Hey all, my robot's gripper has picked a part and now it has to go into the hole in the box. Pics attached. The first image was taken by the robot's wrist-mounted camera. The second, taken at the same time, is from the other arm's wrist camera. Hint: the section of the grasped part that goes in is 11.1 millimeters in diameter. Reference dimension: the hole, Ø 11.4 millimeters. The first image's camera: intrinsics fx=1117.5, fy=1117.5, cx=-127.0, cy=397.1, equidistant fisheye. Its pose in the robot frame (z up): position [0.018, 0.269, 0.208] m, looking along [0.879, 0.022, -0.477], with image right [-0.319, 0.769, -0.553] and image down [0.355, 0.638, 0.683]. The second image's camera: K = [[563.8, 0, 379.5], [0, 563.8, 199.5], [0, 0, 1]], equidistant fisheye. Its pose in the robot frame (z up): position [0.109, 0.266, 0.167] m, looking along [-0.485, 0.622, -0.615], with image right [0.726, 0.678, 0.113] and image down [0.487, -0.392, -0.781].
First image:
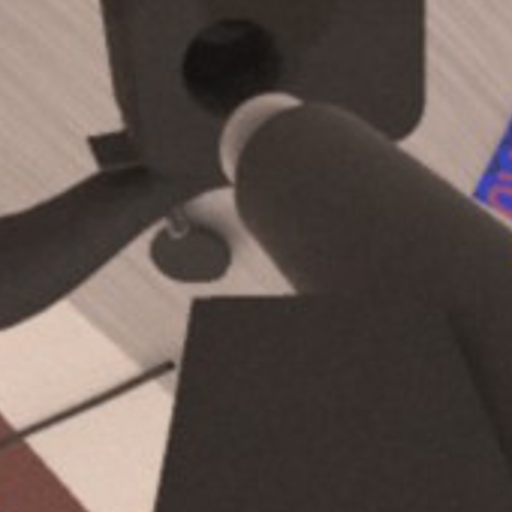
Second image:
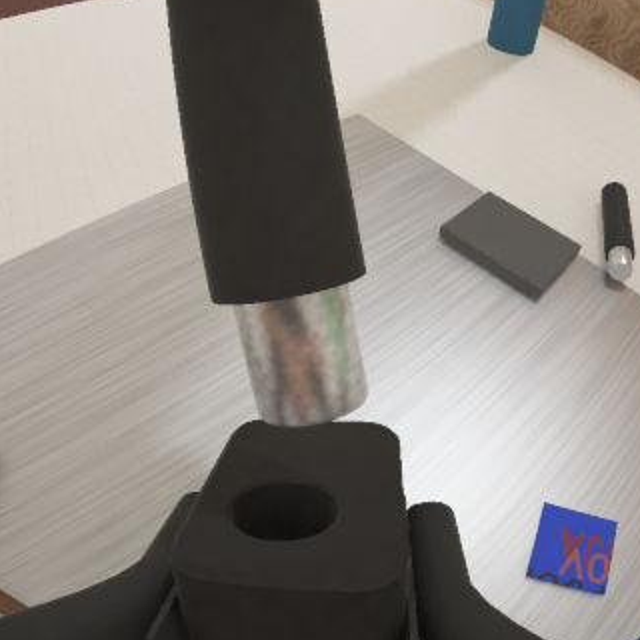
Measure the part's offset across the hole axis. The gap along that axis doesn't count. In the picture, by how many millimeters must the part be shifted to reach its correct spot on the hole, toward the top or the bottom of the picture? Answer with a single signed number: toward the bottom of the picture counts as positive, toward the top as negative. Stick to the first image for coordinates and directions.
-3.4 mm

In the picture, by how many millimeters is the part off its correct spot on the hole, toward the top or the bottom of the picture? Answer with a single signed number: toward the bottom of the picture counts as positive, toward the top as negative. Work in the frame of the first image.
+3.4 mm

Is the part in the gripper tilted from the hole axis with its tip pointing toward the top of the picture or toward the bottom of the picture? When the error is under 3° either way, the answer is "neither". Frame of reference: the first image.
down

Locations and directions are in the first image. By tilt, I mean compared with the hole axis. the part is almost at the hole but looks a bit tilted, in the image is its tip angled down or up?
its tip is angled down.
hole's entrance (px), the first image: (233, 69)
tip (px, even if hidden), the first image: (271, 146)
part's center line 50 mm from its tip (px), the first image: (499, 370)
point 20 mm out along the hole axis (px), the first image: (287, 149)
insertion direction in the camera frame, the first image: [0.03, -0.62, 0.78]
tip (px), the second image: (313, 404)
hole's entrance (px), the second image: (283, 507)
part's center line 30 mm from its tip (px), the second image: (255, 96)
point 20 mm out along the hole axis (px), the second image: (272, 328)
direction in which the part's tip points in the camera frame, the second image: [0.17, 0.98, 0.02]
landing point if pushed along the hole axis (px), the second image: (318, 506)
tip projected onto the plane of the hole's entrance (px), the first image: (240, 98)

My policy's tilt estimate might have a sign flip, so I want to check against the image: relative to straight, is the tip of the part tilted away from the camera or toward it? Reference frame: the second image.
The tip is tilted toward the camera.

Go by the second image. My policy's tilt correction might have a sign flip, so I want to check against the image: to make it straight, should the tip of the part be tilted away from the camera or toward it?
The tip should be tilted away from the camera.
